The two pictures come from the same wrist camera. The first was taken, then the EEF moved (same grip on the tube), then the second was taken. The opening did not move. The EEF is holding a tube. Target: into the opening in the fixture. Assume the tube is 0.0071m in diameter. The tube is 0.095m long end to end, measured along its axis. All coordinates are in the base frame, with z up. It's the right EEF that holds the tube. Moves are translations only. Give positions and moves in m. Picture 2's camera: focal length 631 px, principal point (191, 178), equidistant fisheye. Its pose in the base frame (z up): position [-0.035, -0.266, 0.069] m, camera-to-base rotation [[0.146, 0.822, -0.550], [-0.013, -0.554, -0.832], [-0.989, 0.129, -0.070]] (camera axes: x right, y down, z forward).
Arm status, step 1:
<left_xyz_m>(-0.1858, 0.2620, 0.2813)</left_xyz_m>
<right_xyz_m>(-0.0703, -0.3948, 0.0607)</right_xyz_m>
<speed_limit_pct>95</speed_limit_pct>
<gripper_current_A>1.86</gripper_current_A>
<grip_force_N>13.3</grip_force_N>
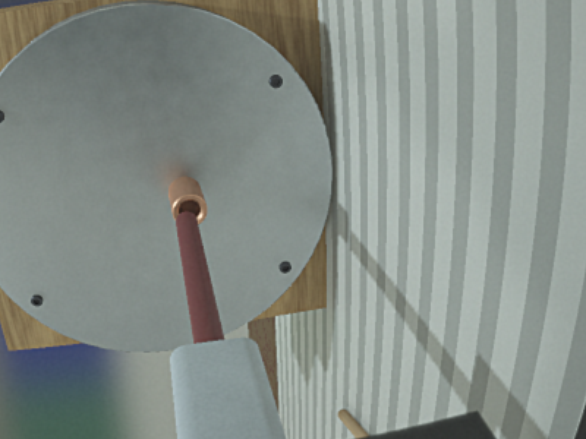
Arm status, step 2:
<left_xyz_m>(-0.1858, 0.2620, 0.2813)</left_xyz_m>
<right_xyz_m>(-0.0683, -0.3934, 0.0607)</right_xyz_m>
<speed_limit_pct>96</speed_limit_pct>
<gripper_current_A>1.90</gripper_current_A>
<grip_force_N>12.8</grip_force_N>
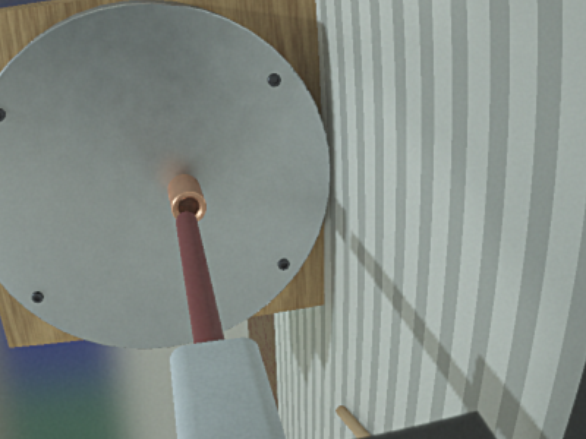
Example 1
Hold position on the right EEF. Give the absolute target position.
(-0.0683, -0.3934, 0.0607)
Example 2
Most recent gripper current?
1.90 A
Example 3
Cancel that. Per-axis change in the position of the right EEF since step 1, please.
(0.0020, 0.0014, 0.0000)
